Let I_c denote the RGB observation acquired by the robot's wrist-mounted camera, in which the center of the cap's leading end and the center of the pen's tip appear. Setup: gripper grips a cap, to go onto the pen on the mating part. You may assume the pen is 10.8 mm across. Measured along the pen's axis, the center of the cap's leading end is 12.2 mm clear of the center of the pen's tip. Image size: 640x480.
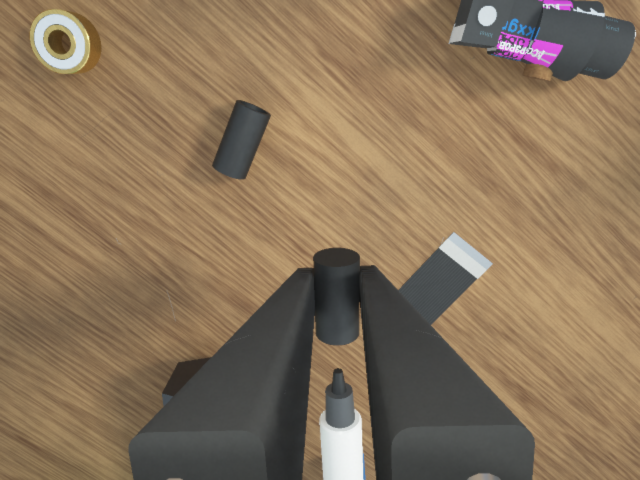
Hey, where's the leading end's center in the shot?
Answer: [337, 333]
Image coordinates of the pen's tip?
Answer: [338, 370]
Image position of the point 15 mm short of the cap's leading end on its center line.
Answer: [337, 295]
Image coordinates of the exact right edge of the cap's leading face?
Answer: [359, 332]
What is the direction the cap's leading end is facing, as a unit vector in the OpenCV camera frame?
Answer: [0.02, 0.92, 0.38]
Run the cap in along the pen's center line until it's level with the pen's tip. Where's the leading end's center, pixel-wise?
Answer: [338, 363]
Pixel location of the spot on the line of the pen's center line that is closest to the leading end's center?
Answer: [336, 340]
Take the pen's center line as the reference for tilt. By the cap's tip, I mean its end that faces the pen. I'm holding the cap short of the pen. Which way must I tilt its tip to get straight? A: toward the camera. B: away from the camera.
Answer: A
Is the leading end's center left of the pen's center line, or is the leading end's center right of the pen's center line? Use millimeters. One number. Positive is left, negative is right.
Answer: 0
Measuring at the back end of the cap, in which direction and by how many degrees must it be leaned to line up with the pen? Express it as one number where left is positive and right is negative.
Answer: +2°
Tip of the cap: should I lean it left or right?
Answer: Right.
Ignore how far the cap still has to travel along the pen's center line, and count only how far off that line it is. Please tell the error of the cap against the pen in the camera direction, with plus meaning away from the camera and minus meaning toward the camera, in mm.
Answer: +5 mm
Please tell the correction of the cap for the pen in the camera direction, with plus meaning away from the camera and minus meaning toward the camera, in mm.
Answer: -5 mm
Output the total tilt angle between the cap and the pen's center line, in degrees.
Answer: 3
